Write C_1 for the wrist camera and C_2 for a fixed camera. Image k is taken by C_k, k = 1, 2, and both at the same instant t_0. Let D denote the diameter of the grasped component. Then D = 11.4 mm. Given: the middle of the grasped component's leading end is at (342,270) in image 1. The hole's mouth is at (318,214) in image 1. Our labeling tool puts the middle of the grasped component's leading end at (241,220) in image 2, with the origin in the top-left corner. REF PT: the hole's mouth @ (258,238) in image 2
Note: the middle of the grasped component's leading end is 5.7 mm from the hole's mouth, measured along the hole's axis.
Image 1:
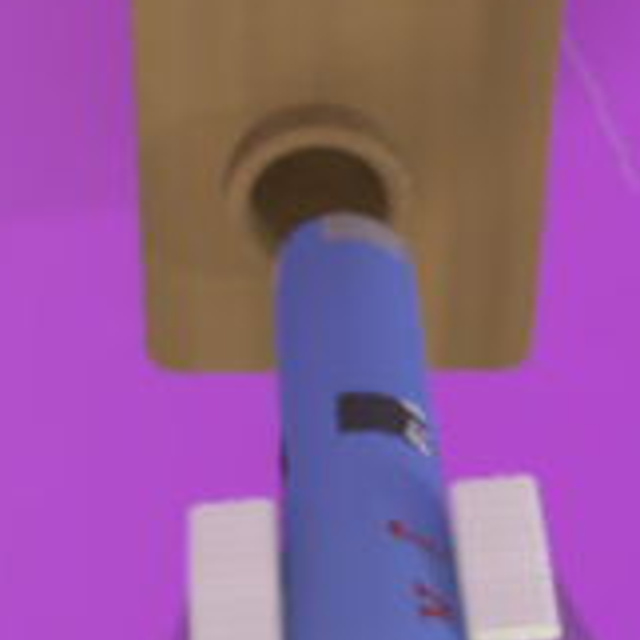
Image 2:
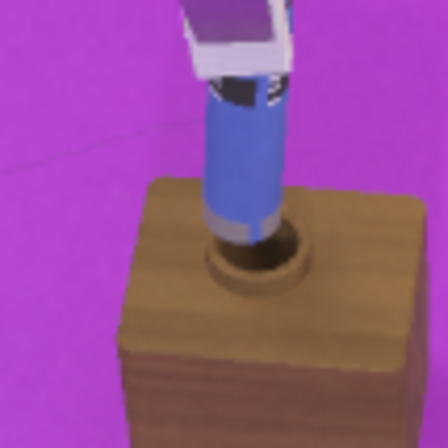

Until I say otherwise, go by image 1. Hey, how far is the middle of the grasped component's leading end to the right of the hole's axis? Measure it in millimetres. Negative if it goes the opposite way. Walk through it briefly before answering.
Leading end at (342,270), hole at (318,214)
Gap along the axis ≈ 5.7 mm
Pushed straight in, it lands at (339,234)
Its miss has a component of 19.1 px to the right
Scale that way ≈ 11.96 px/mm
Offset = 19.1 / 11.96 = 1.6 mm
Answer: 1.6
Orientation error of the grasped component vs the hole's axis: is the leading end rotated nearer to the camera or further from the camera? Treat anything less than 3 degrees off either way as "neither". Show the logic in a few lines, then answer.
If it were straight, the grasped component would be seen about 32° from end-on
It's seen about 27° from end-on
Its back end leans 32 - 27 = 5° nearer to the camera, so its leading end points further from the camera
Answer: Further
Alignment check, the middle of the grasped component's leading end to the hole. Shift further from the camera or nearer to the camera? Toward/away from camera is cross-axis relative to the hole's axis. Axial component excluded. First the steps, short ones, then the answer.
Image 1: leading end at (342,270), hole at (318,214)
Image 2: leading end at (241,220), hole at (258,238)
Let g be the gap along the axis, d the offset away from image 1's camera, and s the offset to the right in image 1
s ≈ 1.6 mm
In image 1 it looks 4.6 mm out along the axis: 0.5 g + 0.87 d - 0.01 s = 4.6
In image 2 it looks 2.8 mm out along the axis: 0.67 g + 0.08 d - 0.74 s = 2.8
Solving: g = 5.7 mm, d = 2.0 mm
Answer: Nearer
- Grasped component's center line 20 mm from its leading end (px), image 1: (352,391)
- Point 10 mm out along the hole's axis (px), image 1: (322,278)
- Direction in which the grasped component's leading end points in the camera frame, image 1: [-0.06, -0.59, 0.81]
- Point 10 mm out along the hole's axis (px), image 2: (254,192)
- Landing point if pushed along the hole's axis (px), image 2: (243,246)
